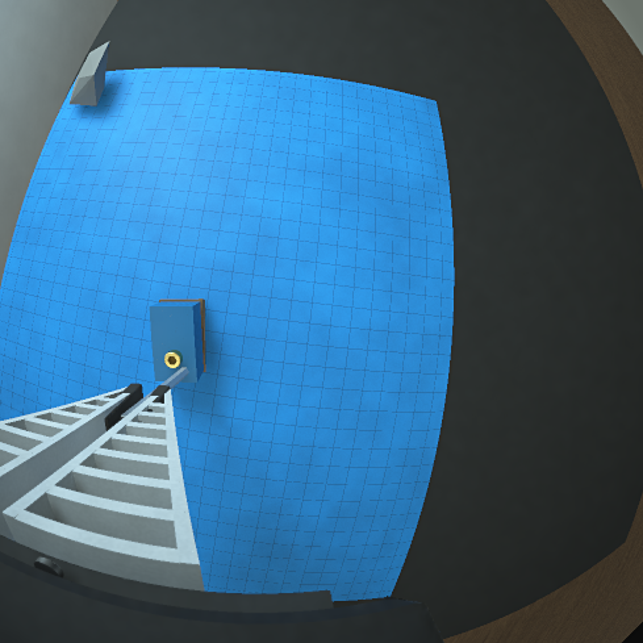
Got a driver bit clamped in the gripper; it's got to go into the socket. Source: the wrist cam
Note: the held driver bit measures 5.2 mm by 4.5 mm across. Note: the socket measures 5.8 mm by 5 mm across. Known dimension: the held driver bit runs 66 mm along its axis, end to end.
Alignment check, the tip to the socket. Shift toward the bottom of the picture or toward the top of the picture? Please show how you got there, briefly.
Tip at (184,371), socket at (172,360)
Gap along the axis ≈ 7.8 mm
Pushed straight in, it lands at (187,367)
Its miss has a component of 5.7 px toward the bottom of the picture
Scale that way ≈ 1.63 px/mm
Offset = 5.7 / 1.63 = 3.5 mm
=> Up

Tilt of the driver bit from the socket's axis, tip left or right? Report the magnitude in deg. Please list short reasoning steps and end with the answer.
Tip at (184,371)
20 mm back along its center line: (170,383)
If it were straight, that would be at (176,383)
The difference has a component of 5.5 px left
At about 1.93 px/mm, that's 5.5 / 1.93 = 2.8 mm
Its tail end leans asin(2.8 / 20) = 8° that way, so its tip points right
=> Right, 8 degrees

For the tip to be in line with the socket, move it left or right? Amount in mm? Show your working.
Tip at (184,371), socket at (172,360)
Gap along the axis ≈ 7.8 mm
Pushed straight in, it lands at (187,367)
Its miss has a component of 15.5 px right
Scale that way ≈ 1.67 px/mm
Offset = 15.5 / 1.67 = 9.3 mm
=> Left, 9.3 mm

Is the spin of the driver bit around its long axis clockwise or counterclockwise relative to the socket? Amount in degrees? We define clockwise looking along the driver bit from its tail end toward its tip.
Unclear from this view: probably between 27 degrees clockwise and 9 degrees counterclockwise. A closer look or another angle would help.
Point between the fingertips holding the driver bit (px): (151,397)
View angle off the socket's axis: 23 degrees
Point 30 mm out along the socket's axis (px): (156,377)
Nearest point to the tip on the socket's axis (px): (168,364)
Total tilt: 8 degrees
